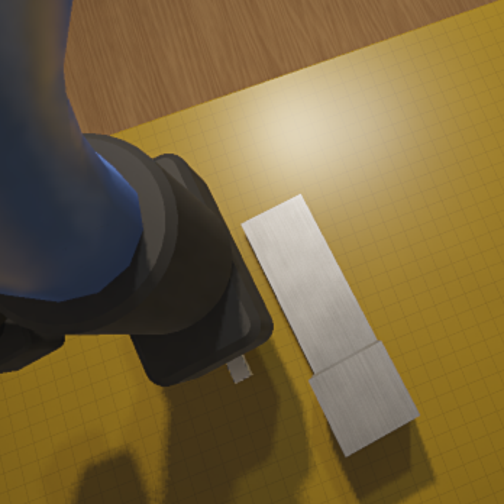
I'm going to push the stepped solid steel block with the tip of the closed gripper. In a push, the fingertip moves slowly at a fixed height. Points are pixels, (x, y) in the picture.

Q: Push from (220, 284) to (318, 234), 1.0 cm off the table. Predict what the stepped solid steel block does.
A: It slides, and turns clockwise by about 30° (seen from above).
